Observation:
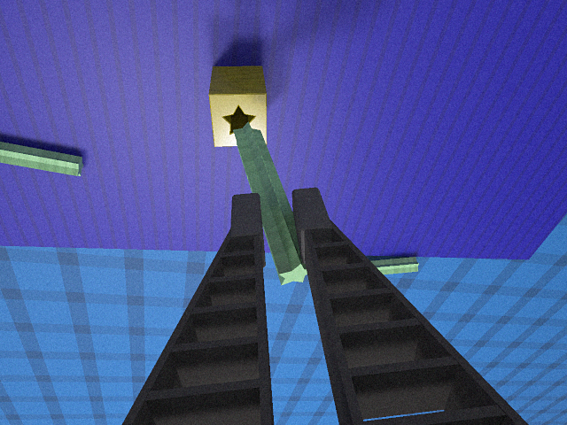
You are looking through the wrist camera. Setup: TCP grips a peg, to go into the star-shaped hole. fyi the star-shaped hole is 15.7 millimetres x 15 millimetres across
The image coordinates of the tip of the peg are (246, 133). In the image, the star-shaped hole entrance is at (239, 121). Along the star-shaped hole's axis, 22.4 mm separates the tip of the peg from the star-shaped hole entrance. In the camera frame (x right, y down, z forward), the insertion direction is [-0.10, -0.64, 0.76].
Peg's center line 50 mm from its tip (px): (276, 219)
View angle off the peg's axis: 40 degrees
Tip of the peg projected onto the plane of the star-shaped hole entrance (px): (245, 111)
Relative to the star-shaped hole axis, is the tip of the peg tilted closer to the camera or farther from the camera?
Closer
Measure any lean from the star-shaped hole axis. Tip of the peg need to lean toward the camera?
No
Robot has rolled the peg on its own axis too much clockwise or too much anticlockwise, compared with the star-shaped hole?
clockwise
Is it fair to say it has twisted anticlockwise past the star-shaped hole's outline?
No
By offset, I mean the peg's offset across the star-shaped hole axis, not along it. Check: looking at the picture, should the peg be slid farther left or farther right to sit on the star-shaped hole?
Farther left
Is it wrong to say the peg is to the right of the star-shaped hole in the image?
No
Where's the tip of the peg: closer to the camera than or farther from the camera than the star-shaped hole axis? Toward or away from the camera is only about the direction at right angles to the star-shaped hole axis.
Closer
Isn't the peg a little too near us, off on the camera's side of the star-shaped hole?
Yes
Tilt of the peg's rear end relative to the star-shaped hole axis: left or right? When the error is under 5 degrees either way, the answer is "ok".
Right
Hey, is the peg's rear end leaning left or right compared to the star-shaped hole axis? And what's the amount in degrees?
Right, 11 degrees
